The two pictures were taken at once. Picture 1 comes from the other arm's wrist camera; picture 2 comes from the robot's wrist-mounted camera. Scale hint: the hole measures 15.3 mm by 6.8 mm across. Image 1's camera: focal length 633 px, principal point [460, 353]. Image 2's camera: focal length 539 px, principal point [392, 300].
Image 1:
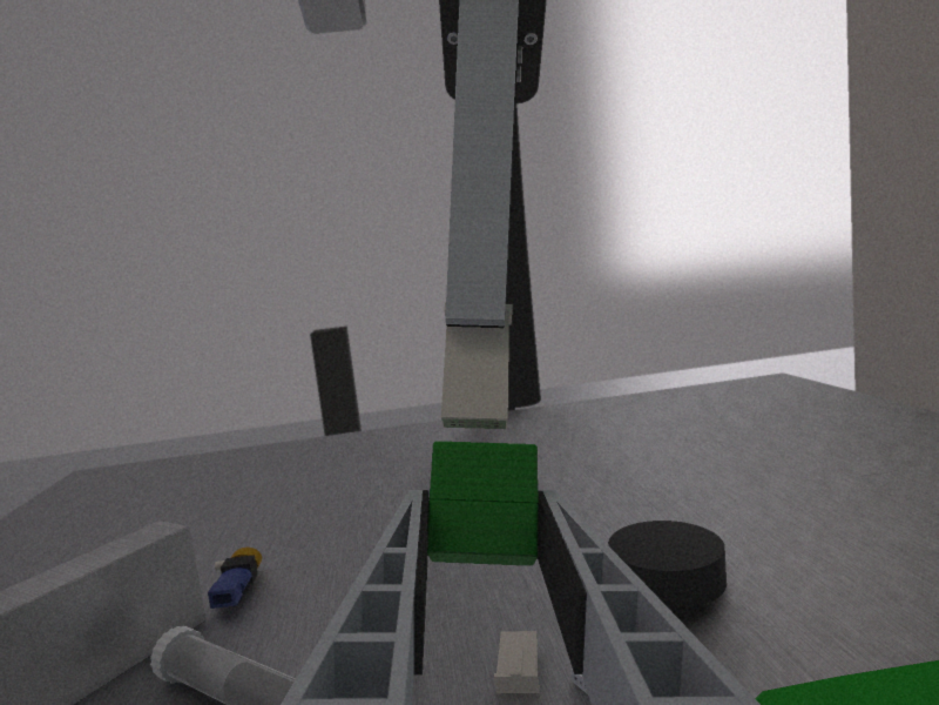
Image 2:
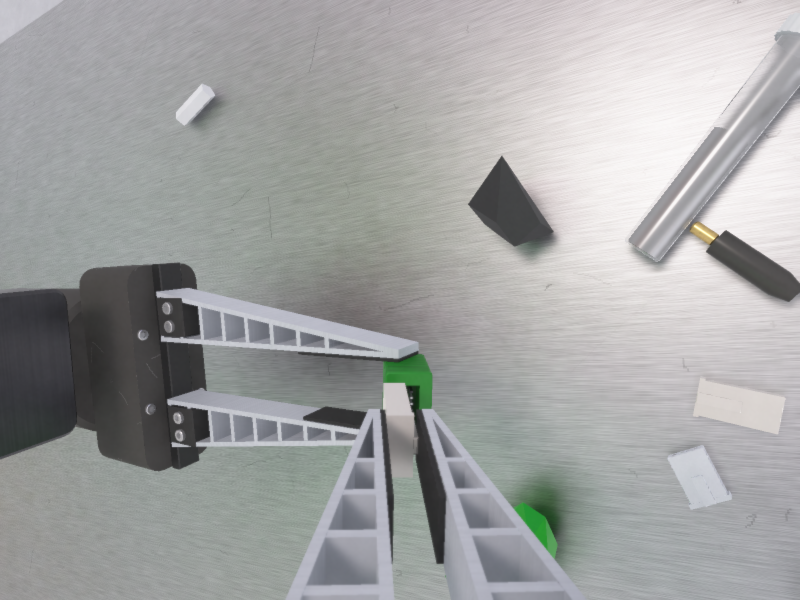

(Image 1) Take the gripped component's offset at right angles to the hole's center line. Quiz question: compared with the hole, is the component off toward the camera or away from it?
Toward it
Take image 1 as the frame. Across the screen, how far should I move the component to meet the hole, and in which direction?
2.6 mm to the right
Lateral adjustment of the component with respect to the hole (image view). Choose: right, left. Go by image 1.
Right
